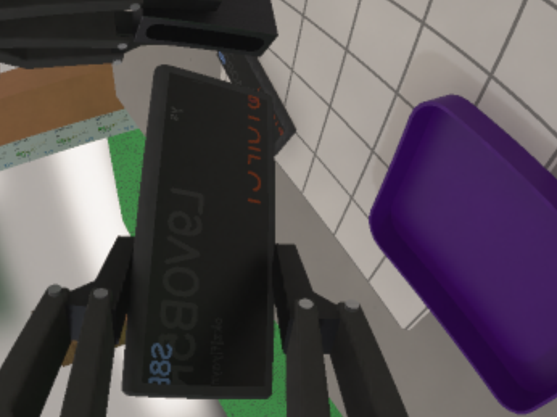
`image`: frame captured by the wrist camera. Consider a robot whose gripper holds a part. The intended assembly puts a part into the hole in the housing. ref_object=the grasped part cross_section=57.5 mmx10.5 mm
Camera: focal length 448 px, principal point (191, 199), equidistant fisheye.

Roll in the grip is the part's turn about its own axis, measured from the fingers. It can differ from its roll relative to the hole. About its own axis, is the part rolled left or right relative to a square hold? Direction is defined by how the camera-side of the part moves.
right

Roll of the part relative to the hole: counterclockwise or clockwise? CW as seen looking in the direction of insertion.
clockwise

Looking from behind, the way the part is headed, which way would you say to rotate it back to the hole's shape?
Counterclockwise.

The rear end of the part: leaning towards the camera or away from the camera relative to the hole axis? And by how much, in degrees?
towards, 6.8°

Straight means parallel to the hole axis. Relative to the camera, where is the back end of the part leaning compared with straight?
Toward the camera

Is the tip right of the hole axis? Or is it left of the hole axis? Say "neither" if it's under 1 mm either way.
right

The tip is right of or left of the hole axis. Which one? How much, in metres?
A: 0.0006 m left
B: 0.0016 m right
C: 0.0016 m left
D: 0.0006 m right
B

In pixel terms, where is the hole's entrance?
(206, 38)

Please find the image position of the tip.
(215, 83)

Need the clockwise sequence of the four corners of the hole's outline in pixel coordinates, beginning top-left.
(149, 22), (267, 39), (257, 52), (143, 38)

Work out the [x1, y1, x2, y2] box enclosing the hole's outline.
[143, 22, 267, 52]

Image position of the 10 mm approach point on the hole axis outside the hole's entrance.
(208, 55)

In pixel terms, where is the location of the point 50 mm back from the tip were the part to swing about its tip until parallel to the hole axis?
(226, 189)

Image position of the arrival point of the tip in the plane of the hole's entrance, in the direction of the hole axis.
(210, 37)

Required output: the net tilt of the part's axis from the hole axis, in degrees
9.7°
